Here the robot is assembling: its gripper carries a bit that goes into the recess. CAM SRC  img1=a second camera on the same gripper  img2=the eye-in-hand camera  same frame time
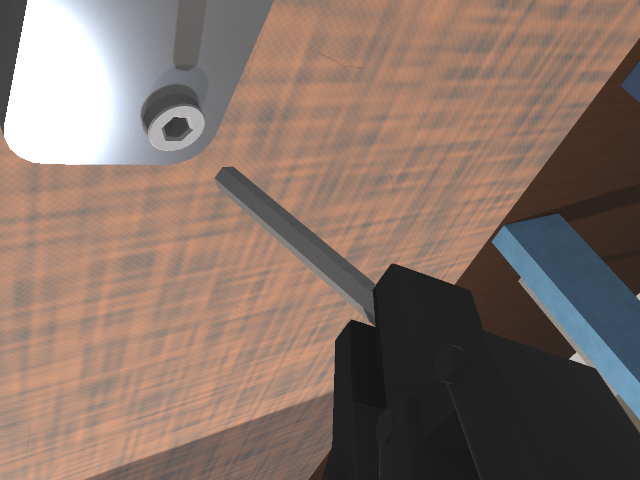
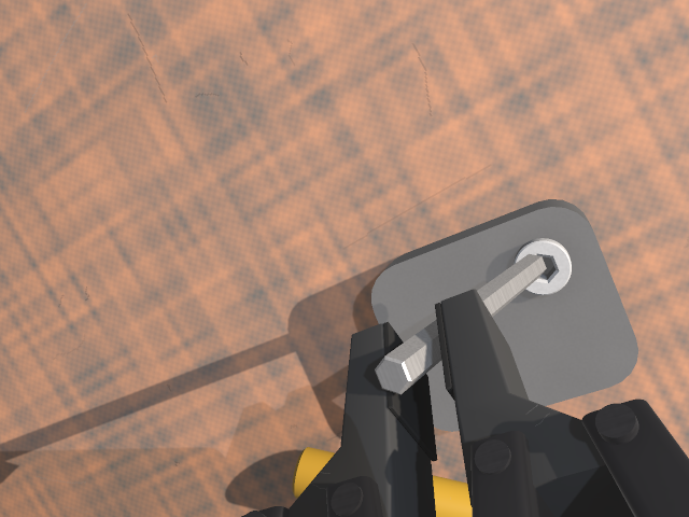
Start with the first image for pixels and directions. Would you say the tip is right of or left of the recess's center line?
right

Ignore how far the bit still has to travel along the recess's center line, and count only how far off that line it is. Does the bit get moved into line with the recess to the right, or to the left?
left

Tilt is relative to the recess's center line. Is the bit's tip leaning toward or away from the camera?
It's leaning away from the camera.

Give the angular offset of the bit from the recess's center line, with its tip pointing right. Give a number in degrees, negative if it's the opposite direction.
-13

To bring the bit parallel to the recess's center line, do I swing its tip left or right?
right

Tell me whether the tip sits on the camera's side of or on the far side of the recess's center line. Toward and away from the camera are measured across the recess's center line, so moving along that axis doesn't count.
far side

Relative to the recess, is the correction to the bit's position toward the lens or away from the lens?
Toward the lens
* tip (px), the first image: (224, 176)
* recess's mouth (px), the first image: (177, 129)
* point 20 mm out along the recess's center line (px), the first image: (210, 185)
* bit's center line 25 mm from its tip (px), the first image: (288, 231)
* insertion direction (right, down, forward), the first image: [-0.48, -0.73, 0.49]
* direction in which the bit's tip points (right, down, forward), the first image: [-0.63, -0.52, 0.57]
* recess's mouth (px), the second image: (542, 268)
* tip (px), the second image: (534, 265)
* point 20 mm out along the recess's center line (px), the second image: (543, 286)
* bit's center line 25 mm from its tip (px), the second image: (501, 291)
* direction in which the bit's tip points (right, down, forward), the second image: [0.50, -0.21, 0.84]
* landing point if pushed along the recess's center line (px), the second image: (534, 251)
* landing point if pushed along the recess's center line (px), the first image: (196, 129)

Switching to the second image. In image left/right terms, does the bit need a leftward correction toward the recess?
No

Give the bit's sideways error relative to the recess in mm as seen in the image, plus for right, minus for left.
-2 mm

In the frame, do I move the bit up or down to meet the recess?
down

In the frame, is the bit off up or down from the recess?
up
